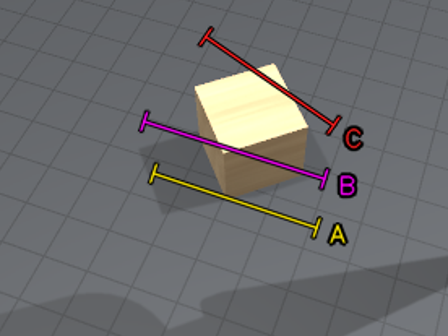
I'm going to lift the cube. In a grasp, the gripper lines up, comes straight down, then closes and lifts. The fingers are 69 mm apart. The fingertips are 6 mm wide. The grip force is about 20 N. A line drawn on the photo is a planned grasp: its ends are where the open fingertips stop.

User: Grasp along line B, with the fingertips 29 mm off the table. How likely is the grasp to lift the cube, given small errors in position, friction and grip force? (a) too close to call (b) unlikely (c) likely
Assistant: b
